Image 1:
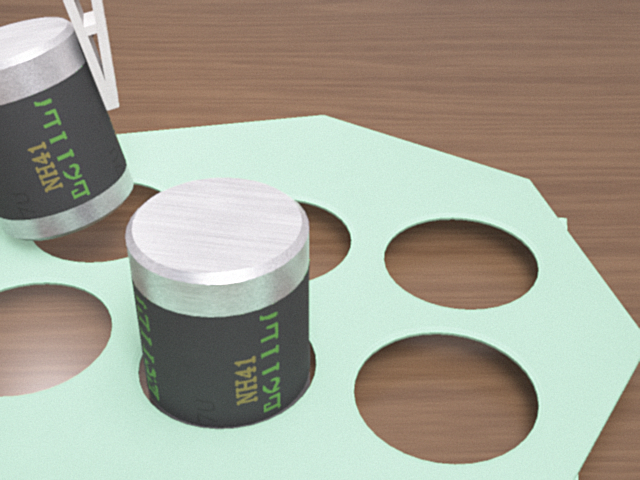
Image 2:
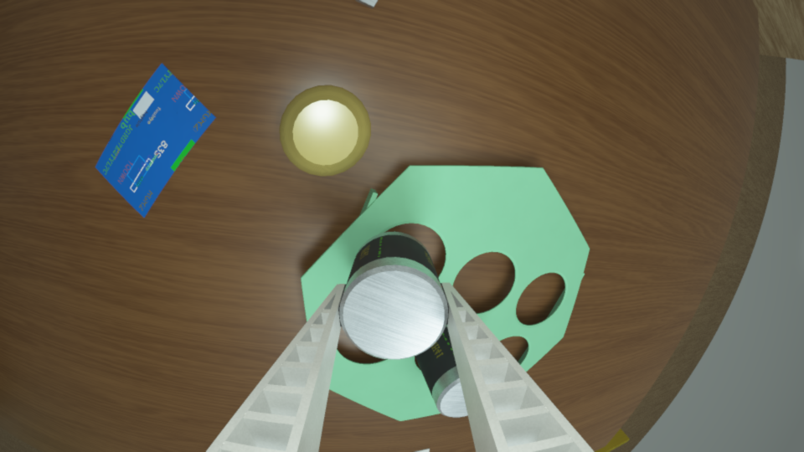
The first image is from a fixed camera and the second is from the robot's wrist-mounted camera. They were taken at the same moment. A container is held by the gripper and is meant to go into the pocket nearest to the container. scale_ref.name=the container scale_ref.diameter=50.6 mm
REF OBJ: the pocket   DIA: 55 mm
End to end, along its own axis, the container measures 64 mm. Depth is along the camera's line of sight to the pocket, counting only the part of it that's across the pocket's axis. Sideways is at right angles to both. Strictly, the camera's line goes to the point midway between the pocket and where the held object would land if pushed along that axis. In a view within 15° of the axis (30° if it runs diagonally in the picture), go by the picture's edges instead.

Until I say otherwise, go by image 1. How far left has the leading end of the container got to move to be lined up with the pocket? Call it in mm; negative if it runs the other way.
-12
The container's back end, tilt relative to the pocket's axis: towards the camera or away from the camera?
Away
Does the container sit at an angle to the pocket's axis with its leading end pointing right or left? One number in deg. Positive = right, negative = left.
11
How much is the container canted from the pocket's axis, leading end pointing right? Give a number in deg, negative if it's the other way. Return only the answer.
11
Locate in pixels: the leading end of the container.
(69, 206)
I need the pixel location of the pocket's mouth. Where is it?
(103, 217)
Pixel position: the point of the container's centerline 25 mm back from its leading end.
(44, 146)
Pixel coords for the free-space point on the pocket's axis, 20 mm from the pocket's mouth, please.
(96, 172)
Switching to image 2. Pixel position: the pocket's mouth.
(408, 262)
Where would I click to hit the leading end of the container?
(393, 269)
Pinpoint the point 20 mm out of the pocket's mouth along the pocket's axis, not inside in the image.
(416, 276)
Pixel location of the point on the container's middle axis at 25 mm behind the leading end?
(393, 284)
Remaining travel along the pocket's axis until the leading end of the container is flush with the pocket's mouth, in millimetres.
7 mm
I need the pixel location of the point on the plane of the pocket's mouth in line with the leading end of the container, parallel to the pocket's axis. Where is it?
(390, 264)
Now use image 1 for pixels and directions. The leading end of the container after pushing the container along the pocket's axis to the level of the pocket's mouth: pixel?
(72, 221)
